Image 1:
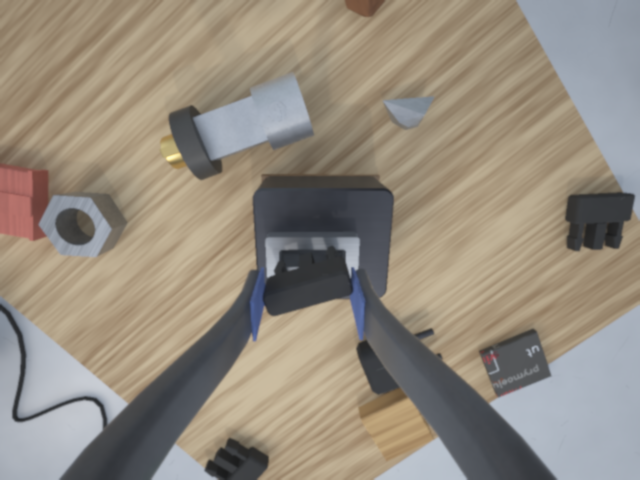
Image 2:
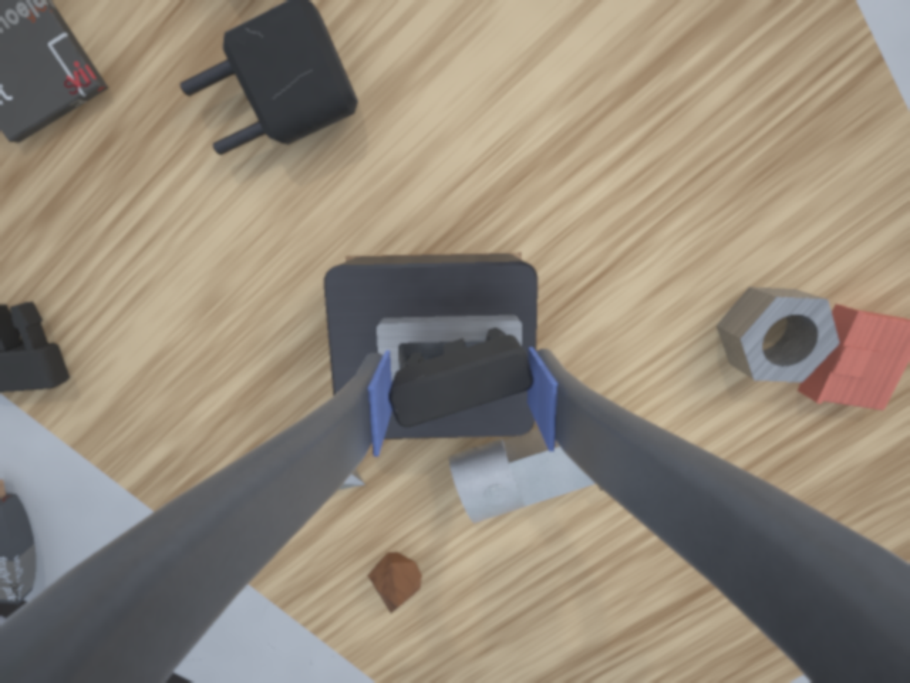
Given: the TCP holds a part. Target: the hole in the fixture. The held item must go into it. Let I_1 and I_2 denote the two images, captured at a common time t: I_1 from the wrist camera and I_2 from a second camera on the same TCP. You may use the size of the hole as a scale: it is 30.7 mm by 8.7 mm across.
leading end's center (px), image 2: (457, 352)
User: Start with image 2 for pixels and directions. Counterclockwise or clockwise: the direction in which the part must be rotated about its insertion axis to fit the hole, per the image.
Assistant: clockwise
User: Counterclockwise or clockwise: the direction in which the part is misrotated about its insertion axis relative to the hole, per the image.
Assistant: counterclockwise
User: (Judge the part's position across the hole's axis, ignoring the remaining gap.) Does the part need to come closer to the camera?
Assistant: No.
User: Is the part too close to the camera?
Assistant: Yes.
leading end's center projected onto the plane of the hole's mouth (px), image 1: (307, 260)
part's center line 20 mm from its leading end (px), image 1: (307, 280)
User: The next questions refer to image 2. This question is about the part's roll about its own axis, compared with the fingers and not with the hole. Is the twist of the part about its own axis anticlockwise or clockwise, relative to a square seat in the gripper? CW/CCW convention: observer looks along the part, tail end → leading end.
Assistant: anticlockwise
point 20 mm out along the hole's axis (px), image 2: (450, 377)
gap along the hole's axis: 0.2 mm
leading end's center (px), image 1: (307, 260)
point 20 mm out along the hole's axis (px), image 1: (313, 277)
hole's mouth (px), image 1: (312, 258)
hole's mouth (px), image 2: (450, 355)
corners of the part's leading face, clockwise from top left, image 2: (410, 354), (496, 326), (504, 350), (419, 377)
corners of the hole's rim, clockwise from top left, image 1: (278, 249), (346, 249), (345, 267), (279, 267)
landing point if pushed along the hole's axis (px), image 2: (457, 352)
